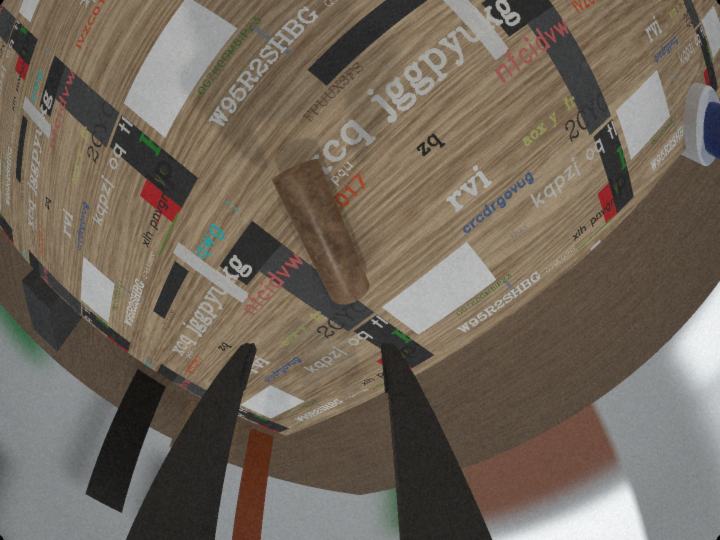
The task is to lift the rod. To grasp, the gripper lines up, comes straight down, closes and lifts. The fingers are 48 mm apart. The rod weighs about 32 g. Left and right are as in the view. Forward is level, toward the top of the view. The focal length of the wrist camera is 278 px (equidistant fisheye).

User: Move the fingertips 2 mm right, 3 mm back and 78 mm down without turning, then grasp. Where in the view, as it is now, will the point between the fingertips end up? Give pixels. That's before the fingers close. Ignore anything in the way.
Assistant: (333, 248)

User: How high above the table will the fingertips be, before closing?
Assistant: 17 mm

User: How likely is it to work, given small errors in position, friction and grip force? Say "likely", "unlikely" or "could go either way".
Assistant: could go either way
